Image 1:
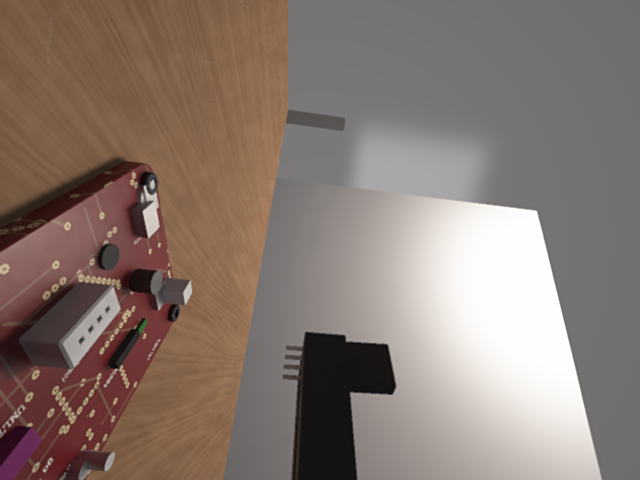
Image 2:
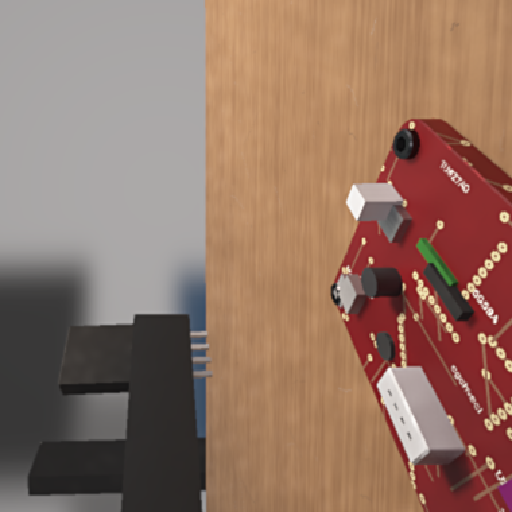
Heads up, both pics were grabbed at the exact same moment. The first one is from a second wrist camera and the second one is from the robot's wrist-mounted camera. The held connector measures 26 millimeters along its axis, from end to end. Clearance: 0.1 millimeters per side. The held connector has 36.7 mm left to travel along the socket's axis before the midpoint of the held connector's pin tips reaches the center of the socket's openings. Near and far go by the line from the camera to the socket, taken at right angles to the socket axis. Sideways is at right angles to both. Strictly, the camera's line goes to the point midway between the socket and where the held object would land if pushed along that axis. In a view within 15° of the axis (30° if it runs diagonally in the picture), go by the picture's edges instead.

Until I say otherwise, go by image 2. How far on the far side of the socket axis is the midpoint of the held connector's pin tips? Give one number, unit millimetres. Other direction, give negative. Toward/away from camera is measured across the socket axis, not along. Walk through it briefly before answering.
Image 2: tip at (209, 353), socket at (398, 414)
Image 1: tip at (284, 361), socket at (95, 324)
Let g be the gap along the axis, d the offset away from image 2's camera, and s the offset downward in image 2
s ≈ -10.8 mm
In image 2 it looks 27.3 mm out along the axis: 0.88 g + 0.47 d + 0.03 s = 27.3
In image 1 it looks 4.3 mm across the axis (down is positive): -0.89 d + 0.46 s = 4.3
Solving: g = 37.0 mm, d = -10.4 mm
Answer: -10.4
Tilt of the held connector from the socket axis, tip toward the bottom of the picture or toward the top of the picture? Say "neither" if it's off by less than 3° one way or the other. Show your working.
Tip at (209, 353)
20 mm back along its center line: (98, 357)
If it were straight, that would be at (97, 355)
The difference has a component of 1.8 px toward the bottom of the picture
At about 6.07 px/mm, that's 1.8 / 6.07 = 0.3 mm
Its back end leans asin(0.3 / 20) = 1° that way, so its tip points toward the top of the picture
Answer: neither
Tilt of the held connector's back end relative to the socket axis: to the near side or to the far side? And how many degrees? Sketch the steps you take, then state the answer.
If it were straight, the held connector would be seen about 83° from end-on
It's seen about 85° from end-on
Its back end leans 85 - 83 = 2° to the far side, so its tip points to the near side
Answer: Far side, 2°
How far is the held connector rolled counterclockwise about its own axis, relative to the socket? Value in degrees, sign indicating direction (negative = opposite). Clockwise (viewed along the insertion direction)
+3
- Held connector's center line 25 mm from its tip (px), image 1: (387, 368)
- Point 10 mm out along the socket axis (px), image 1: (148, 329)
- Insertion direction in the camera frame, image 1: [-0.99, -0.12, -0.06]
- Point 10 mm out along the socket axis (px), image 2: (347, 415)
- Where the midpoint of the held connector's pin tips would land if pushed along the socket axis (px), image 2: (413, 349)
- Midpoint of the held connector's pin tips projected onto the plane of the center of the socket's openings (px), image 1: (127, 346)
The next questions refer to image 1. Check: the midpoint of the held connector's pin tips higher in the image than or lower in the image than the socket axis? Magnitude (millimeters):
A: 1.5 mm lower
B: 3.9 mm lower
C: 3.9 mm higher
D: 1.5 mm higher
B
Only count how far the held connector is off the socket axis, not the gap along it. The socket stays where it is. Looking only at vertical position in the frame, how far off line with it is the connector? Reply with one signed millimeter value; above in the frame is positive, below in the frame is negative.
-3.9 mm
